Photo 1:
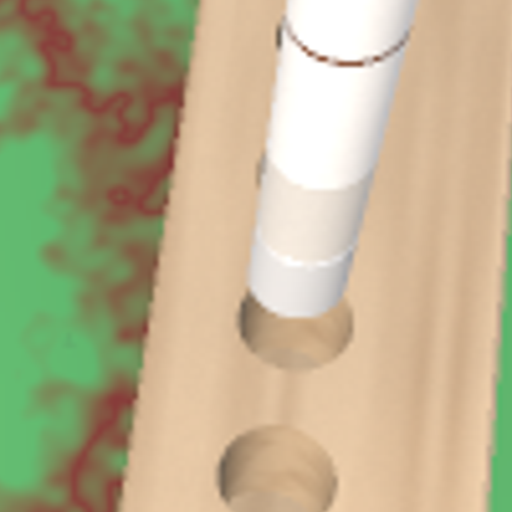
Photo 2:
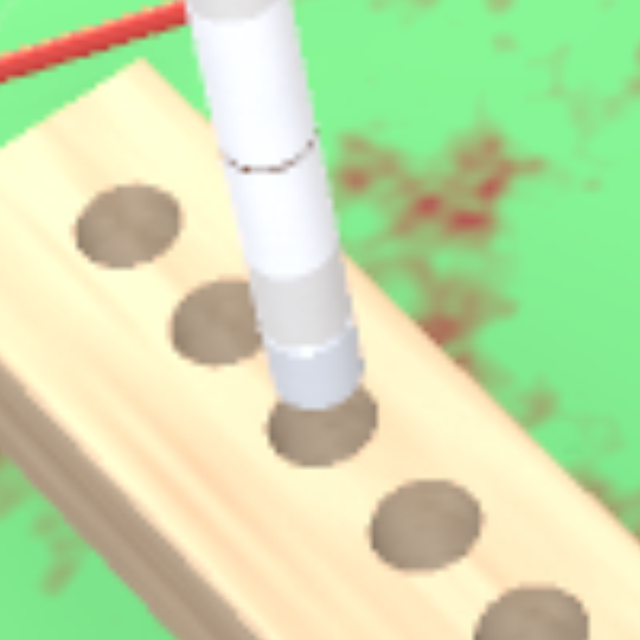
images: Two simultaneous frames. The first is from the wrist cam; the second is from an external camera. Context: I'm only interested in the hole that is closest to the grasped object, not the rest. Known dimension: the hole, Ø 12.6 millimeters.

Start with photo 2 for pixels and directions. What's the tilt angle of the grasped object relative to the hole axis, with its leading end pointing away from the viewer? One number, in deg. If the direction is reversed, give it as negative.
3

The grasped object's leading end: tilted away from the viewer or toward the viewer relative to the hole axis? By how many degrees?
3 degrees away
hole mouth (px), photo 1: (295, 320)
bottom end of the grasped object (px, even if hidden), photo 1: (296, 281)
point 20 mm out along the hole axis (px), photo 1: (310, 238)
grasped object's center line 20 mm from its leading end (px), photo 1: (315, 181)
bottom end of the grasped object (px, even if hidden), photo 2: (318, 375)
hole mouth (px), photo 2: (322, 422)
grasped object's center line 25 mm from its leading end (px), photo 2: (291, 247)
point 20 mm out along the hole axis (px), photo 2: (297, 315)
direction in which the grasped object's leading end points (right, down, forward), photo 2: [-0.03, 0.67, 0.74]
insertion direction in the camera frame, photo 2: [0.00, 0.70, 0.71]
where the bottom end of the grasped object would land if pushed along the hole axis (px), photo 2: (330, 421)
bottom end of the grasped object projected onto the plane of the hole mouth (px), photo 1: (290, 315)
